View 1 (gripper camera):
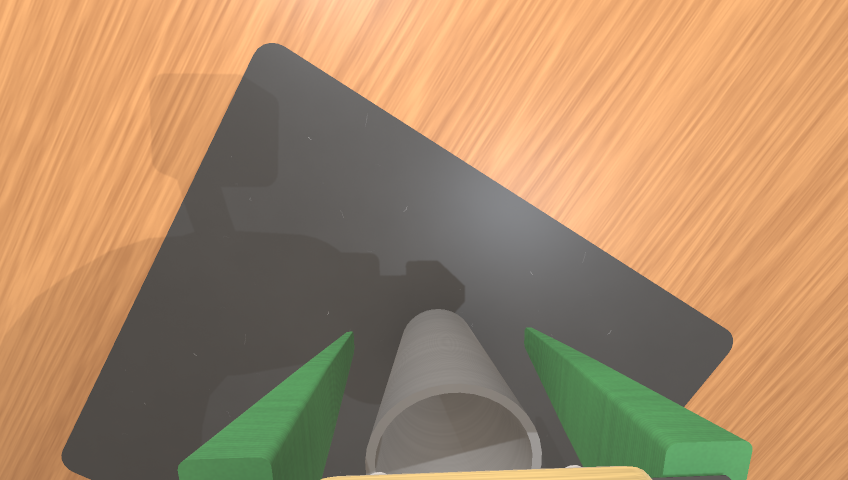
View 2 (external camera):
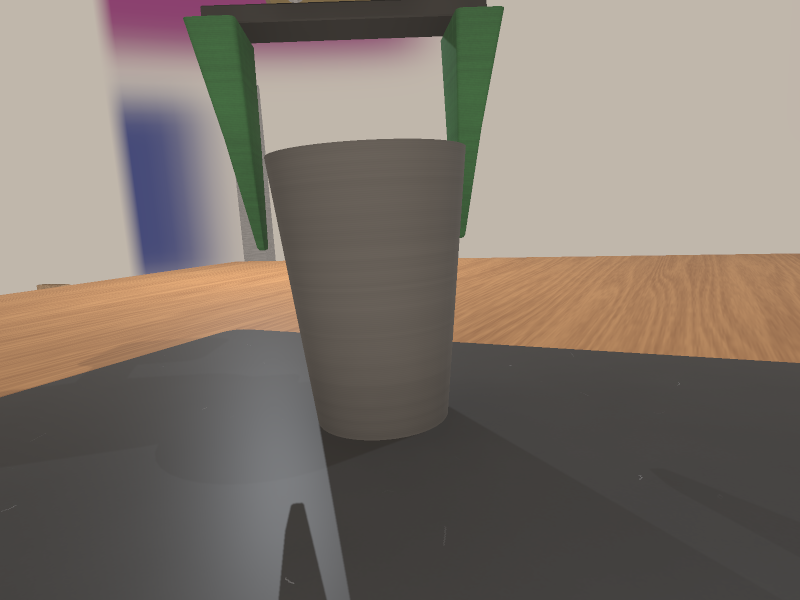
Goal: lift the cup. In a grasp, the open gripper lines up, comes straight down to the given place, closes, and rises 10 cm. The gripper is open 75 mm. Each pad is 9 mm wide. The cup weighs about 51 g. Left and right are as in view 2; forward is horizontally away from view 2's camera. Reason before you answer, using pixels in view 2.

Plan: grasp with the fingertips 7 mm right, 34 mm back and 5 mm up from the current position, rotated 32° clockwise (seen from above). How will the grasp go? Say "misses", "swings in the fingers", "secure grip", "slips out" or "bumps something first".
Open fingertips: (288, 237) and (485, 229)
Their height above the table: 63 mm
Way in: clear.
The fingers overlap it by 26 mm from their tips.
Width at the pads: 64 mm
Once gripped, the pads press on it head-on.
Weight: about 51 g
Center of mass: (375, 292), 0 mm horizontally from the middle of where it's gripped
The pads can hold that.
Answer: secure grip
